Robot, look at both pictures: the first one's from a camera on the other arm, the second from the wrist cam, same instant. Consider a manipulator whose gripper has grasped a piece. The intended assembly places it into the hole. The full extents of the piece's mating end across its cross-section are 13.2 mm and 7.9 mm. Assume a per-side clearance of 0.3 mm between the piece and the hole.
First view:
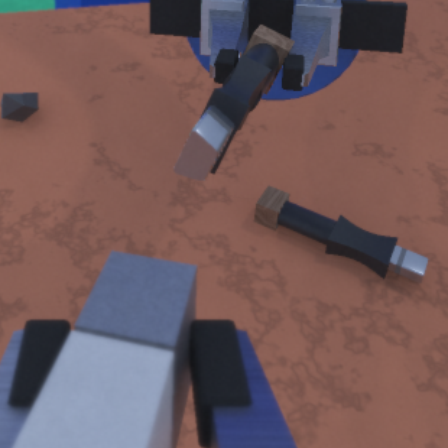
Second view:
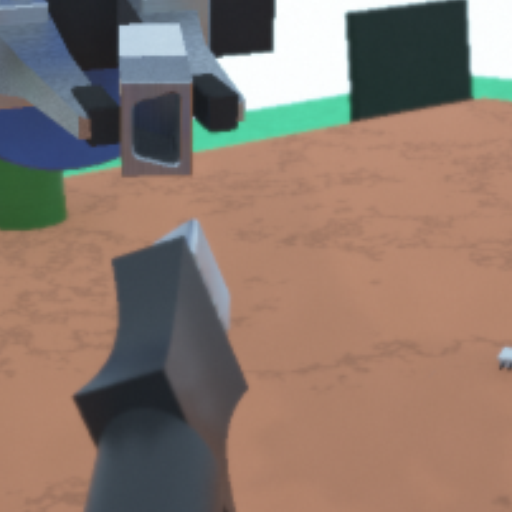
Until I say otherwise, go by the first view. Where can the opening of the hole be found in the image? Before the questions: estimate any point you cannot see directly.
x=153, y=308
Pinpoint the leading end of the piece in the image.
x=196, y=159
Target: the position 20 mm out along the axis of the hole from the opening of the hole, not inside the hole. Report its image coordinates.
x=179, y=235
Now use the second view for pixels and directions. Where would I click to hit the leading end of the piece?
x=188, y=266
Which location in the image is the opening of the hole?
x=156, y=130
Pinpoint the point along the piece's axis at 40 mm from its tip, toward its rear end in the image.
x=164, y=444
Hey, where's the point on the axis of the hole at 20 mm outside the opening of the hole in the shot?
x=161, y=171
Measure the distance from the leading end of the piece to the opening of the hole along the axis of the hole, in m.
0.0521 m
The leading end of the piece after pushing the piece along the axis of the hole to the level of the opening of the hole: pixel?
x=169, y=135
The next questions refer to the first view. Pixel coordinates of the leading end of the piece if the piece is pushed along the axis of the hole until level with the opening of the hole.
x=139, y=311
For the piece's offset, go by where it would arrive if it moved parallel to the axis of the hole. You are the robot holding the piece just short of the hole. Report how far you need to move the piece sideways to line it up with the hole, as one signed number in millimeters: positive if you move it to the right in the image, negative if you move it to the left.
+2.0 mm
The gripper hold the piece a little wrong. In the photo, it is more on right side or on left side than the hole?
Left side
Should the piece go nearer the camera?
Yes
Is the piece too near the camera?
No
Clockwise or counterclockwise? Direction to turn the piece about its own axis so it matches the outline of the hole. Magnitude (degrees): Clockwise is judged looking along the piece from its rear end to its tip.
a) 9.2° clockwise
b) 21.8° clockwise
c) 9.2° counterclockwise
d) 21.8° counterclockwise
b
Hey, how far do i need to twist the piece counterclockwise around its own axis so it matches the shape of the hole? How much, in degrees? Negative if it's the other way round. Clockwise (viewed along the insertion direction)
-21.8
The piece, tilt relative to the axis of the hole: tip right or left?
Left
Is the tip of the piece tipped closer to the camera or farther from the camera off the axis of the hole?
Farther
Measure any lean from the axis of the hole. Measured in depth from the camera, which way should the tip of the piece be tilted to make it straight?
Toward the camera
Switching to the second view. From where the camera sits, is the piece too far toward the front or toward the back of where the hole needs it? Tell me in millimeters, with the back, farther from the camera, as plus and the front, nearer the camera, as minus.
+1.3 mm
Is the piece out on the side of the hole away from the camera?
Yes
